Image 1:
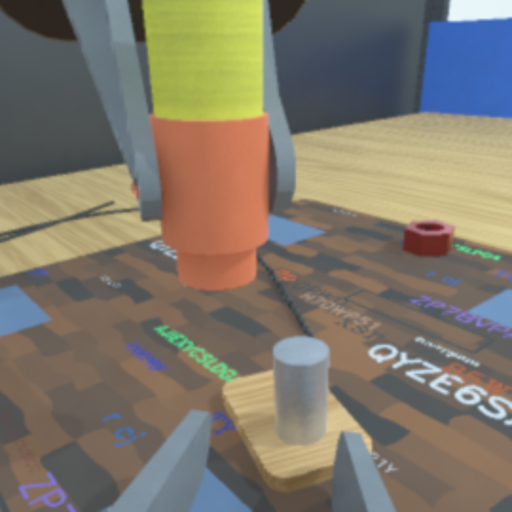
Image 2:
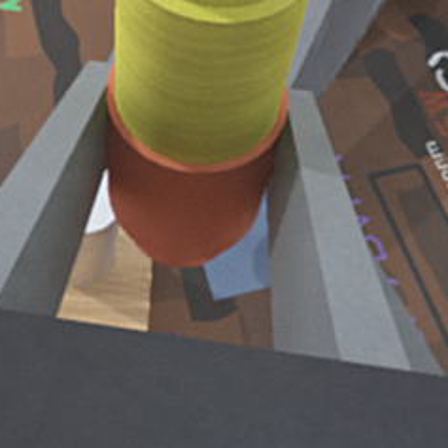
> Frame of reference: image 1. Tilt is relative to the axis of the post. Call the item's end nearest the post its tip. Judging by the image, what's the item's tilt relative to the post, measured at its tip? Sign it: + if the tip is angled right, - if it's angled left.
-2°
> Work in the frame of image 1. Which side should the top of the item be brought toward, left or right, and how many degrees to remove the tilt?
Left, 2°
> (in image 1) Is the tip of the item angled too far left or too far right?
Too far left
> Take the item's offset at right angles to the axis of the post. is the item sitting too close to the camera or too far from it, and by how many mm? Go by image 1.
too far from the camera, 5.6 mm
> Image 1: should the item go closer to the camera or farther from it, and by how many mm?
closer to the camera, 5.6 mm
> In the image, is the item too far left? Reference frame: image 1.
Yes
